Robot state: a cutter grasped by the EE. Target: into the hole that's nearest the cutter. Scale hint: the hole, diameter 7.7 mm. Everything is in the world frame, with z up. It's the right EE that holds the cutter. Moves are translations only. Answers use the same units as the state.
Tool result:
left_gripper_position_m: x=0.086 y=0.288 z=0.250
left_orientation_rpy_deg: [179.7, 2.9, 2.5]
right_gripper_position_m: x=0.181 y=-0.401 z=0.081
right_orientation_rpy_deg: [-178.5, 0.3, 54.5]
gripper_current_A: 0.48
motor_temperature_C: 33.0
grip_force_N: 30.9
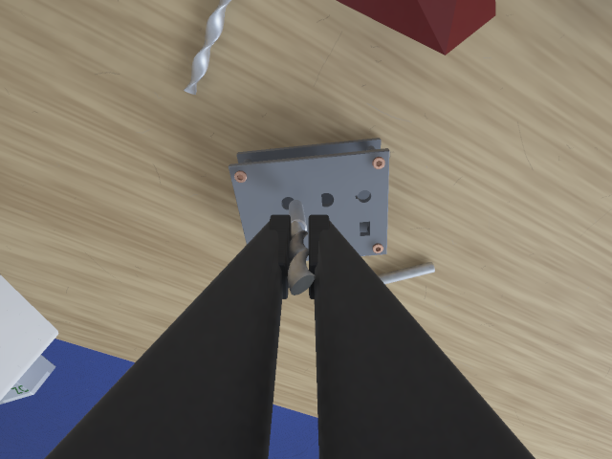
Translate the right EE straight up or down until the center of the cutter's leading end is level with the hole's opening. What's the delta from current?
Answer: x=0.000 y=0.000 z=-0.008
